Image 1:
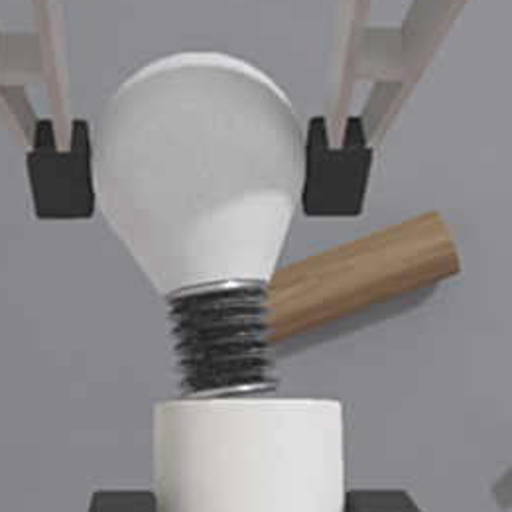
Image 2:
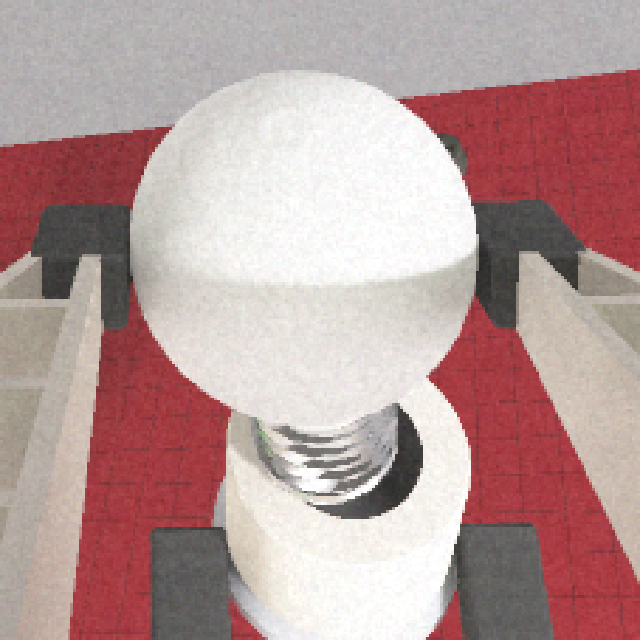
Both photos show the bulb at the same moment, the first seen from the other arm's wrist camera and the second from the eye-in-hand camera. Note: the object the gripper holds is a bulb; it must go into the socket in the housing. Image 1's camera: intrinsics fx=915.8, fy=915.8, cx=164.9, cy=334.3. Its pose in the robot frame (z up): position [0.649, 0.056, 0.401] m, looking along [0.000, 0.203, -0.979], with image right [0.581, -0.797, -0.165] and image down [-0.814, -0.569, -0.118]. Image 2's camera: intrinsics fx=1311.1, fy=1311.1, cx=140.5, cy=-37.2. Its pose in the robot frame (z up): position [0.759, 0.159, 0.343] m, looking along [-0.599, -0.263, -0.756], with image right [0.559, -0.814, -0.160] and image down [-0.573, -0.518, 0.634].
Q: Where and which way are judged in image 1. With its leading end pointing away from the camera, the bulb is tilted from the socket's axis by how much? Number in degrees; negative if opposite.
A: 1
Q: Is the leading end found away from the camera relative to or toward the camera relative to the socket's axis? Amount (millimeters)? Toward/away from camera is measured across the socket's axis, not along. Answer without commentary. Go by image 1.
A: Away, 0.1 mm
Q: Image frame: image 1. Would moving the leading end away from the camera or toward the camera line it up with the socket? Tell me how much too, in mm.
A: Toward, 0.1 mm
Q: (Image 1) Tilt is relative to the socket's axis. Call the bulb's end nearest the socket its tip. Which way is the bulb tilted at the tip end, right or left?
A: Right
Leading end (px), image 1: [230, 396]
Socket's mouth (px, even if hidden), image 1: [246, 403]
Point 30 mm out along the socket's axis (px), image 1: [244, 215]
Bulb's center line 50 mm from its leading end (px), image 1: [187, 90]
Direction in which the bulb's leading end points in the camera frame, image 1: [0.13, 0.99, -0.11]
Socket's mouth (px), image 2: [347, 447]
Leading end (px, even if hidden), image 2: [325, 440]
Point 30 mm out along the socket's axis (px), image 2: [367, 294]
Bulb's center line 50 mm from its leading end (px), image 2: [290, 161]
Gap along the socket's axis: 1.1 mm
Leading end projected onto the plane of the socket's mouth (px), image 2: [325, 445]
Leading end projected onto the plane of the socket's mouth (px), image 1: [230, 403]
